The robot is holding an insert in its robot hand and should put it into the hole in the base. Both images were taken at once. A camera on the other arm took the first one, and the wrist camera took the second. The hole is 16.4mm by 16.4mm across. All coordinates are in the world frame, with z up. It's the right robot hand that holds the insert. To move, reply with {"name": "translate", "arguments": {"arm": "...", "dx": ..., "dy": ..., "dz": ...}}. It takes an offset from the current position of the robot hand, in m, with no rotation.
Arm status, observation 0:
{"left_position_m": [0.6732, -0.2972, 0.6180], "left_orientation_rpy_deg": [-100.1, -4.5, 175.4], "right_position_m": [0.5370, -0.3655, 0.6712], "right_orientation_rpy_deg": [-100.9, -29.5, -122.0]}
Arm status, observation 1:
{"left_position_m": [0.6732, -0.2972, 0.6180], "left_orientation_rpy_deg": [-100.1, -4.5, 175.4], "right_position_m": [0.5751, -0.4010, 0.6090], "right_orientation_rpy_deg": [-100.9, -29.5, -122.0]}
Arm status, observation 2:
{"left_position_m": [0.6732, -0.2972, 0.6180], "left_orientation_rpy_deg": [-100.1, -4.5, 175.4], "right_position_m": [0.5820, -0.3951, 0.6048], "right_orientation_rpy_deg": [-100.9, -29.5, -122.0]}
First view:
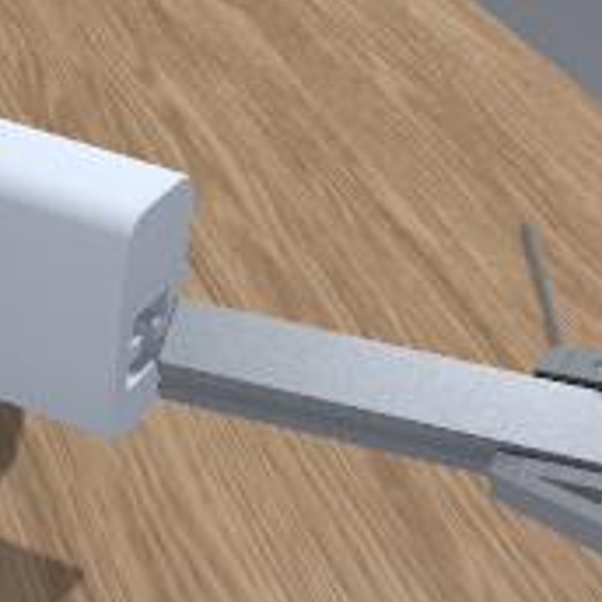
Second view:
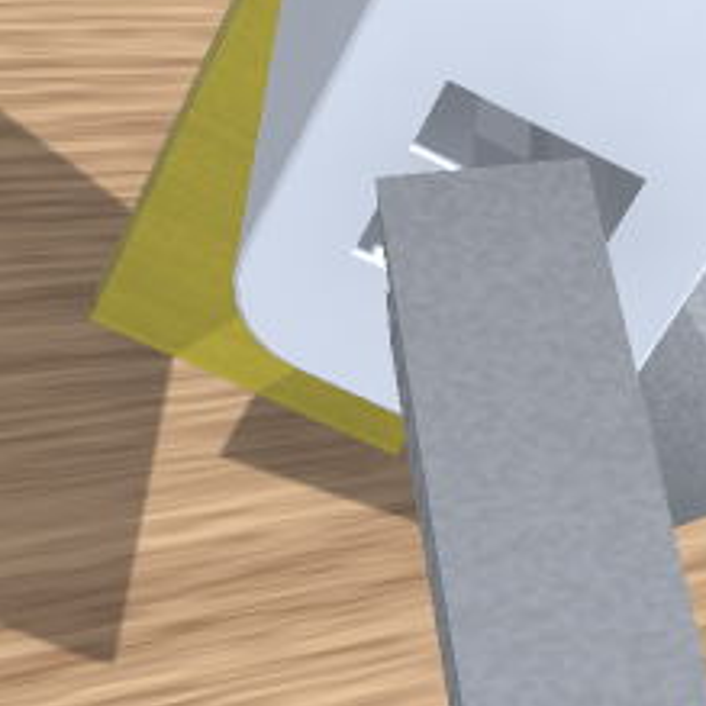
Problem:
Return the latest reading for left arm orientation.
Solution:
[-100.1, -4.5, 175.4]
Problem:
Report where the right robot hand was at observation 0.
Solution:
[0.5370, -0.3655, 0.6712]
